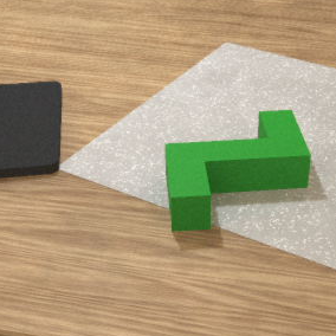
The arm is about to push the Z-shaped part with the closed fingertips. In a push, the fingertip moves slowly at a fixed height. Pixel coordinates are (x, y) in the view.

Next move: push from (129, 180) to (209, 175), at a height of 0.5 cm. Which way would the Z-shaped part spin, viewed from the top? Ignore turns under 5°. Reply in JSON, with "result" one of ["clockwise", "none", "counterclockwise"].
{"result": "none"}
